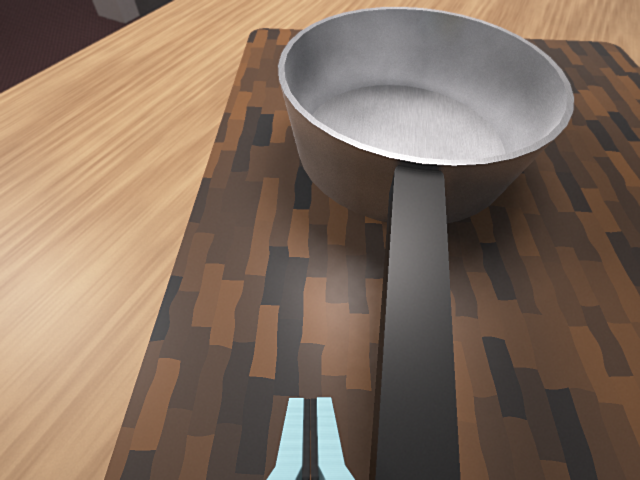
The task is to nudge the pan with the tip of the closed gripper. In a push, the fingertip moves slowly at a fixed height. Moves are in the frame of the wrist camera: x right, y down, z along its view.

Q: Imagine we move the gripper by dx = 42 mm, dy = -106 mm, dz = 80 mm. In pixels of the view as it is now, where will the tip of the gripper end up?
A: (395, 137)

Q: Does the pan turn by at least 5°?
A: No.
